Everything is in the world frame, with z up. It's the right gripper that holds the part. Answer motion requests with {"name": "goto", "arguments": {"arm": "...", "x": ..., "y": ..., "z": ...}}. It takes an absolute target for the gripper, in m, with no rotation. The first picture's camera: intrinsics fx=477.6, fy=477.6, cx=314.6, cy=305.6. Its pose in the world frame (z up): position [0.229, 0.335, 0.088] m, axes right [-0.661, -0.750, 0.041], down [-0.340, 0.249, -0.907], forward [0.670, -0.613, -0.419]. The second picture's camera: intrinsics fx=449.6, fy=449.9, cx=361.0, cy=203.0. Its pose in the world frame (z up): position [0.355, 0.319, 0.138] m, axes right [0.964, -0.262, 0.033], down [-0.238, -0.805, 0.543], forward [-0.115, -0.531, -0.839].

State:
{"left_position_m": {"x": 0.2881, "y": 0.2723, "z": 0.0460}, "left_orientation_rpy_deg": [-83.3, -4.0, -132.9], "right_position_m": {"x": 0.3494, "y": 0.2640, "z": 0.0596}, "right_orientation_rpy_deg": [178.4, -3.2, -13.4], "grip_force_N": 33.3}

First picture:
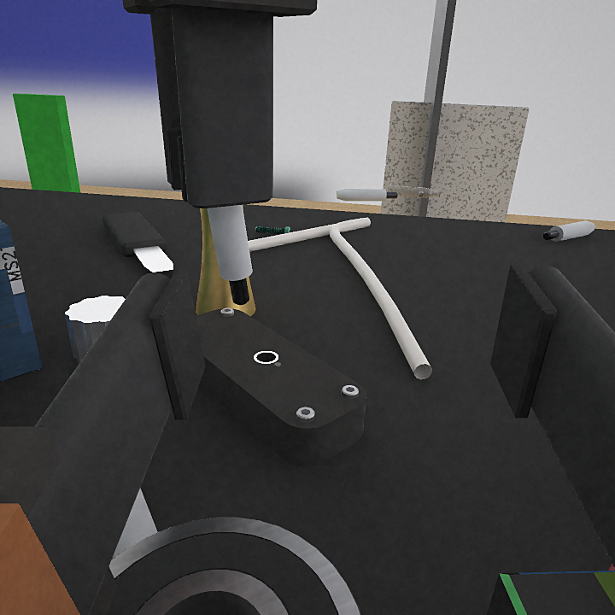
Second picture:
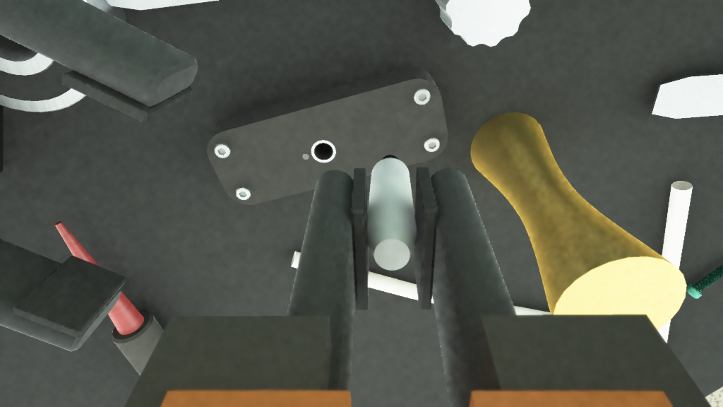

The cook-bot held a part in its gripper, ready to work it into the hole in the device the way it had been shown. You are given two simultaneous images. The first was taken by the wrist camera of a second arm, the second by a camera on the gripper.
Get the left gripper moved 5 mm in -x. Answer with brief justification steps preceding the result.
Now at {"x": 0.2881, "y": 0.2723, "z": 0.0460}
Move by {"x": -0.0050, "y": 0.0000, "z": 0.0000}
x: 0.2881 - 0.0050 = 0.2831
y: 0.2723 + 0.0000 = 0.2723
z: 0.0460 + 0.0000 = 0.0460
So: {"name": "goto", "arguments": {"arm": "left", "x": 0.2831, "y": 0.2723, "z": 0.0460}}
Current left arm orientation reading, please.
[-83.3, -4.0, -132.9]
